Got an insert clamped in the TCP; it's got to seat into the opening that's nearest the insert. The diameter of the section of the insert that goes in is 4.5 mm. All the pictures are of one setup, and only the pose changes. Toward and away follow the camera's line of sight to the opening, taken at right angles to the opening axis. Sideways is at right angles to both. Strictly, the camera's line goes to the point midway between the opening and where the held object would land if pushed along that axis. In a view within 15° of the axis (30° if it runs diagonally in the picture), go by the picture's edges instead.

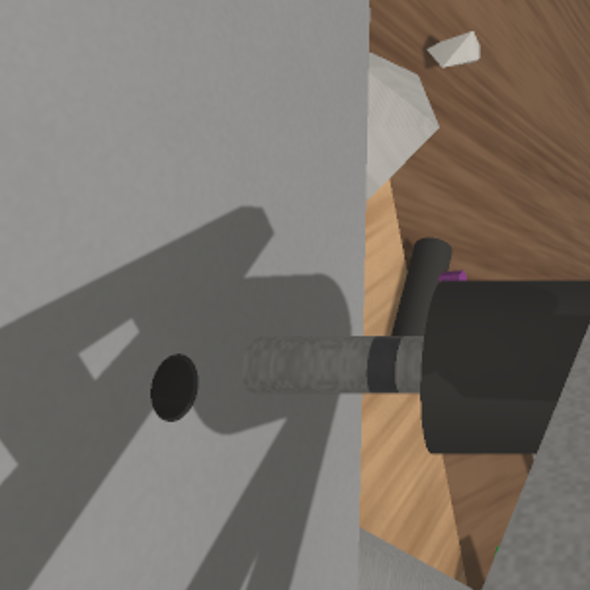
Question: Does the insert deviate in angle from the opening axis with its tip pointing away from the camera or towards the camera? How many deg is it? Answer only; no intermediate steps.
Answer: towards, 12 deg

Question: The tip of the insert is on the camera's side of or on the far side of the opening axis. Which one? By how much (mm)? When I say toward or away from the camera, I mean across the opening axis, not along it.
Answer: far side, 1.3 mm

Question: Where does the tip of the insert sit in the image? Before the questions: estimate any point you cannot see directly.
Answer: (254, 364)

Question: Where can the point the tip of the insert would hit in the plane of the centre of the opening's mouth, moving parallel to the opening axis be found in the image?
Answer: (187, 369)

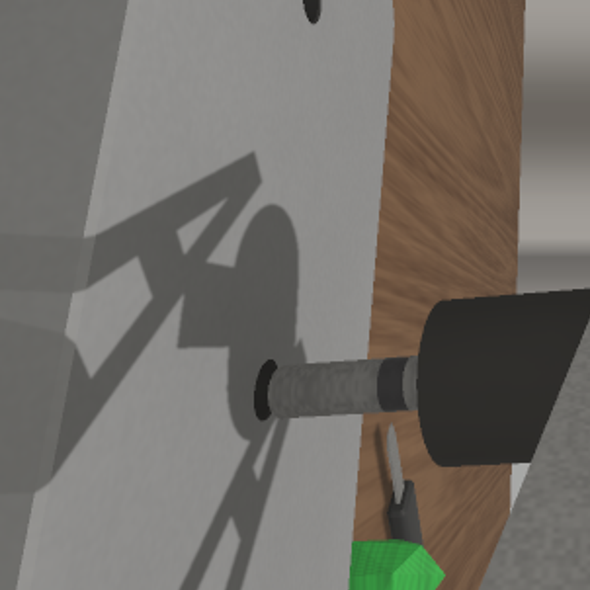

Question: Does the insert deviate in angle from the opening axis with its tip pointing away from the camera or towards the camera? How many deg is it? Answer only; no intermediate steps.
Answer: away, 9 deg

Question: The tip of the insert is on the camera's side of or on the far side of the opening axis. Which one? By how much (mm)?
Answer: camera's side, 1.1 mm

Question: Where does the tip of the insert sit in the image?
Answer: (281, 391)

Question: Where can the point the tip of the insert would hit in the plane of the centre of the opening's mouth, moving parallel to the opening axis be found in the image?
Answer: (261, 391)

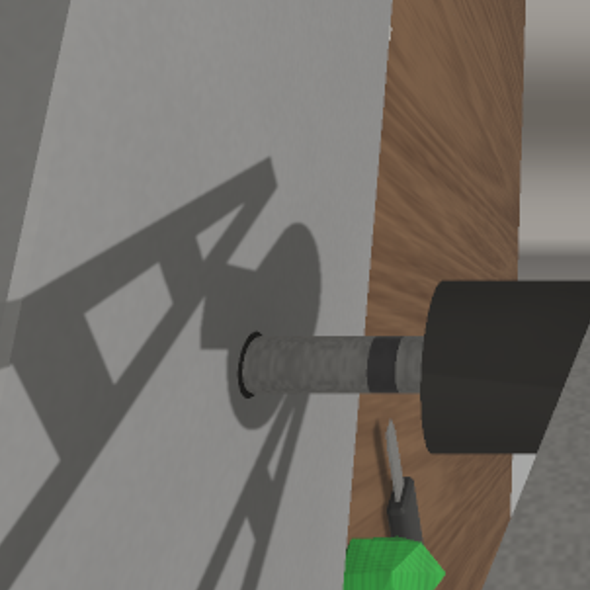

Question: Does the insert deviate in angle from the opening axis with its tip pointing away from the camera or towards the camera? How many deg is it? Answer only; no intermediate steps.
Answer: 0 deg

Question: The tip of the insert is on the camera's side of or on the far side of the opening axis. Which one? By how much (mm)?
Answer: 0.0 mm

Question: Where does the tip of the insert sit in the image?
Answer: (254, 364)

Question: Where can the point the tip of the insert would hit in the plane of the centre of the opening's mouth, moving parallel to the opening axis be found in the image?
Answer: (252, 364)

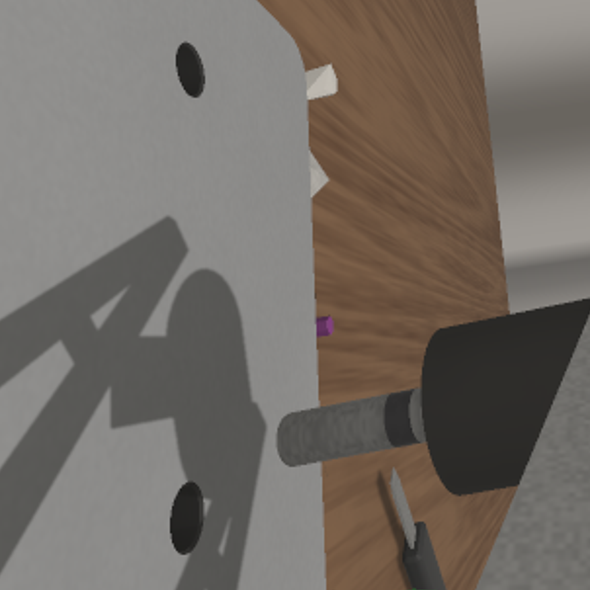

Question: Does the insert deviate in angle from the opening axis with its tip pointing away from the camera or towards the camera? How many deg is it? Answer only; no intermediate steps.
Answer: away, 10 deg

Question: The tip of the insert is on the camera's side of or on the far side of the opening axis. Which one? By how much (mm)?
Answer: far side, 4.6 mm

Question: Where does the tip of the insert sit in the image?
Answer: (290, 439)

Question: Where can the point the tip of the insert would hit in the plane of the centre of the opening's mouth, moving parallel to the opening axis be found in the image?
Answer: (217, 451)

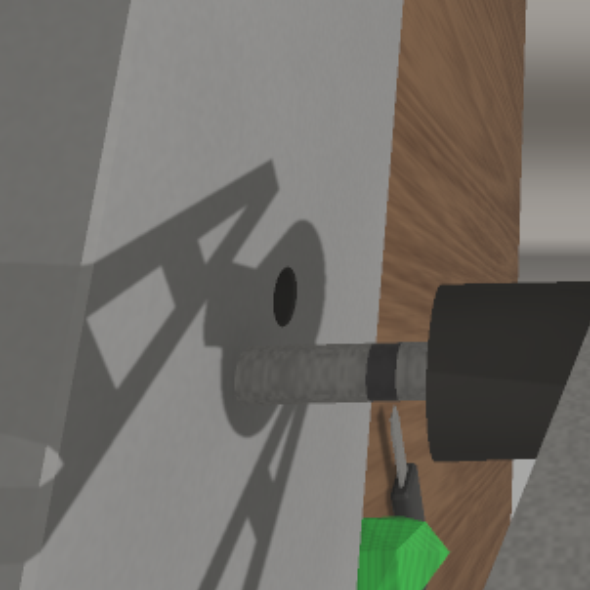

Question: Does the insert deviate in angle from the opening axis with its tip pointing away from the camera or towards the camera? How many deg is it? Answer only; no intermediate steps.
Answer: towards, 3 deg

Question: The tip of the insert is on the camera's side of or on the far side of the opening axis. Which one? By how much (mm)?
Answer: camera's side, 7.1 mm

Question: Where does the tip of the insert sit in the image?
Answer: (245, 375)

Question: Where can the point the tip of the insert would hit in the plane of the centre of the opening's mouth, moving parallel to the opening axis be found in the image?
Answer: (242, 375)

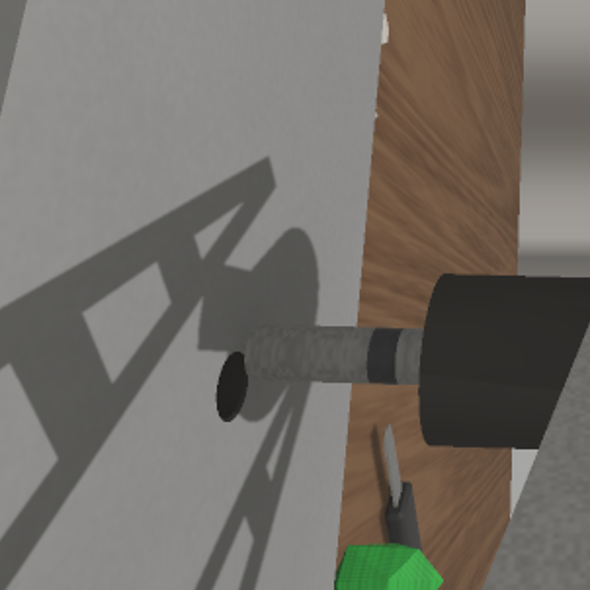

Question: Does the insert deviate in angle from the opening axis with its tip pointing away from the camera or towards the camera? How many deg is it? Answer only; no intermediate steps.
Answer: away, 1 deg

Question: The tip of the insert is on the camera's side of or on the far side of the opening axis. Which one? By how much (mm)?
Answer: far side, 3.1 mm

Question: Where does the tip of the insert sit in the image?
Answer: (256, 351)

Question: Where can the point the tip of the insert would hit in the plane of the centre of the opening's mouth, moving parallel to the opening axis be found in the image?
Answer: (254, 351)

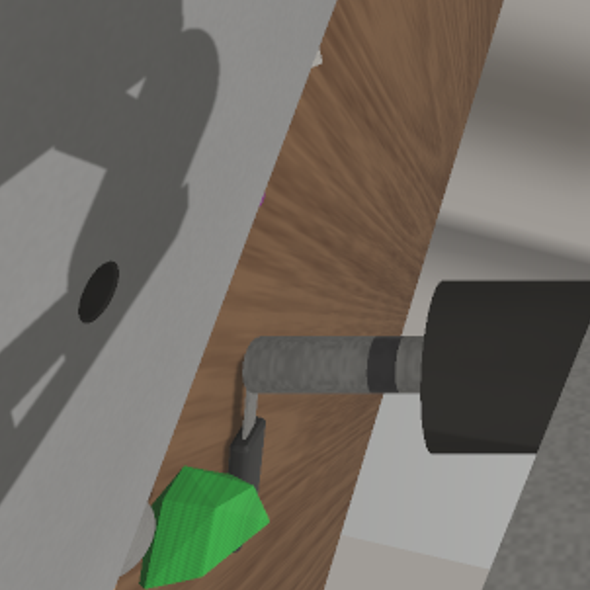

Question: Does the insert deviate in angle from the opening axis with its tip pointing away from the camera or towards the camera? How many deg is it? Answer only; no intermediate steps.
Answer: away, 9 deg

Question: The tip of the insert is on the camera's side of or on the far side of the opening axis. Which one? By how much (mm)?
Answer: camera's side, 1.4 mm

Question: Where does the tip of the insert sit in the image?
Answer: (254, 364)

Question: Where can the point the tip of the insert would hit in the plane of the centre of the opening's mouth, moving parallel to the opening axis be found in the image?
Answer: (76, 321)
